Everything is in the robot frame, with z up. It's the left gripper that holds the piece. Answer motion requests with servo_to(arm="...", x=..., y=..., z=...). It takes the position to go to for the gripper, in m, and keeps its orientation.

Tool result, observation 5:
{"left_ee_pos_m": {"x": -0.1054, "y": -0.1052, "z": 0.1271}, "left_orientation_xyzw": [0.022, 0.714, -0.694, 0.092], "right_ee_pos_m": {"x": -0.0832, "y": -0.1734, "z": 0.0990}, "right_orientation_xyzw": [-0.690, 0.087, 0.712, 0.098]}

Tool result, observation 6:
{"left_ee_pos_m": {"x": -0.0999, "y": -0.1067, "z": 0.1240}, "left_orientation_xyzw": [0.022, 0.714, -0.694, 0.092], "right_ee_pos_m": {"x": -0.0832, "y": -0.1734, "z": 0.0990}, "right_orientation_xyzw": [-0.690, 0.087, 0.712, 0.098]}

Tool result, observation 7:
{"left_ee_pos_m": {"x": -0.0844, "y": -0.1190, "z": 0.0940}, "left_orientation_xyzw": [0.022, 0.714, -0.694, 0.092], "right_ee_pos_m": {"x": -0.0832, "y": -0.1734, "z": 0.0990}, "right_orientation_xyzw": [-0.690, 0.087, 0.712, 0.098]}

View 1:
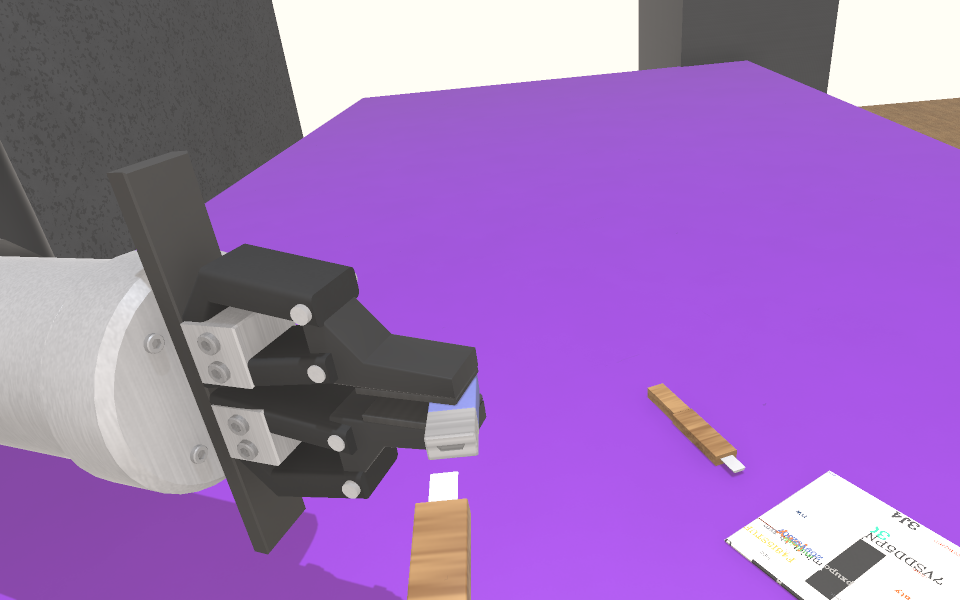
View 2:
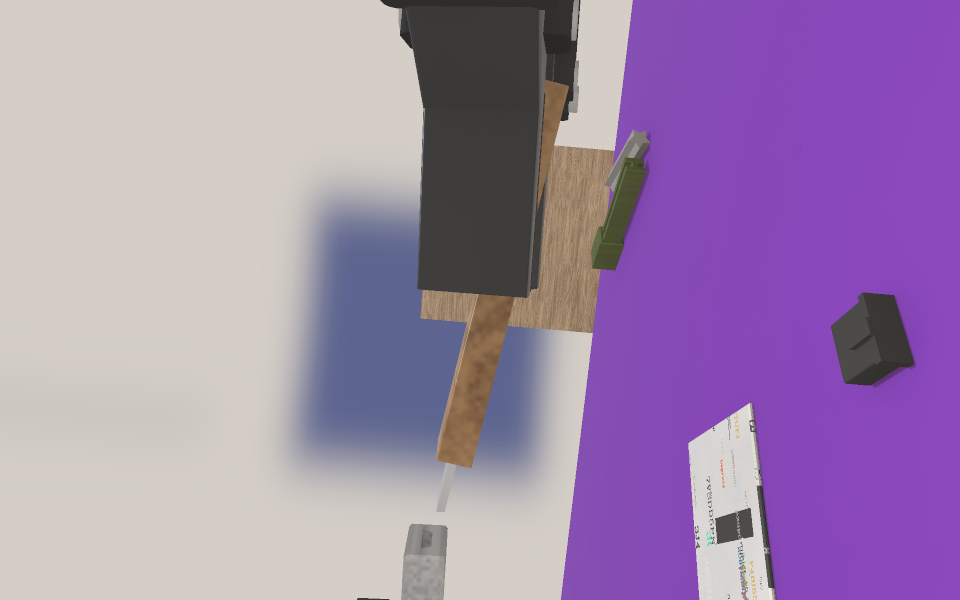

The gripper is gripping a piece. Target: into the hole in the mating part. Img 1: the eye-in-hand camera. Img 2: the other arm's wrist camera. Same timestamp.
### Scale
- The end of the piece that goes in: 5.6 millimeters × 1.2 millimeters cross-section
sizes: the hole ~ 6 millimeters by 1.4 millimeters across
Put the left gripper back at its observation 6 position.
servo_to(arm="left", x=-0.0999, y=-0.1067, z=0.1240)

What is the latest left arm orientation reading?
[0.022, 0.714, -0.694, 0.092]
